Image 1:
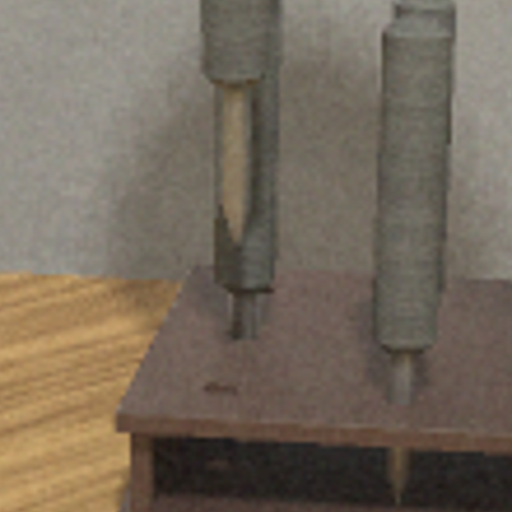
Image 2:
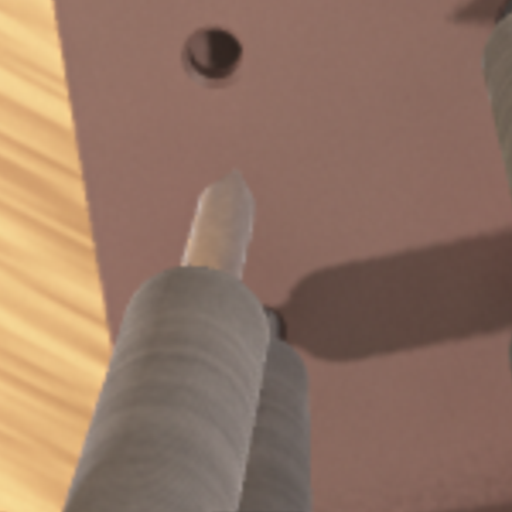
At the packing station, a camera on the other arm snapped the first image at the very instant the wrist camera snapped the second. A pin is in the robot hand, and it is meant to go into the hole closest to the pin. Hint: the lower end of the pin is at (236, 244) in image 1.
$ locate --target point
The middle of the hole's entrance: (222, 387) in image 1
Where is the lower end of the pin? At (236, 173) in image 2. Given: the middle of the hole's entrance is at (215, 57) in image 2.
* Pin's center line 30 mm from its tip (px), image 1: (235, 44)
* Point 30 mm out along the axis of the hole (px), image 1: (225, 191)
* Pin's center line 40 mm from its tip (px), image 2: (169, 439)
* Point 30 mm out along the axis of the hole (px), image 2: (204, 203)
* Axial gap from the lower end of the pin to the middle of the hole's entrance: 22 mm
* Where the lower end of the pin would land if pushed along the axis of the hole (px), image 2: (241, 71)
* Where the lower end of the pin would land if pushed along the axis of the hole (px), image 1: (234, 384)
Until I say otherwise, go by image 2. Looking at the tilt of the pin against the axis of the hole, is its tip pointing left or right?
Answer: Right
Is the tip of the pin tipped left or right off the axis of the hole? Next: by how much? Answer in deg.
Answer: Right, 5°
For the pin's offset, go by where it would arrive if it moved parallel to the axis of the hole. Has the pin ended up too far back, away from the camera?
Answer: Yes
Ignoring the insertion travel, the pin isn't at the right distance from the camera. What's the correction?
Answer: Bring it closer to the camera.
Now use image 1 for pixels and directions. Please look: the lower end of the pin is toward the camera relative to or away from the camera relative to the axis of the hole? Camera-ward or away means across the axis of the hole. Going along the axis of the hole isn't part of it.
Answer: Away
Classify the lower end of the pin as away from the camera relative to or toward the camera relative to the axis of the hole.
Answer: Away
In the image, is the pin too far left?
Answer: No
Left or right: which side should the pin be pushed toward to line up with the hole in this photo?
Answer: left
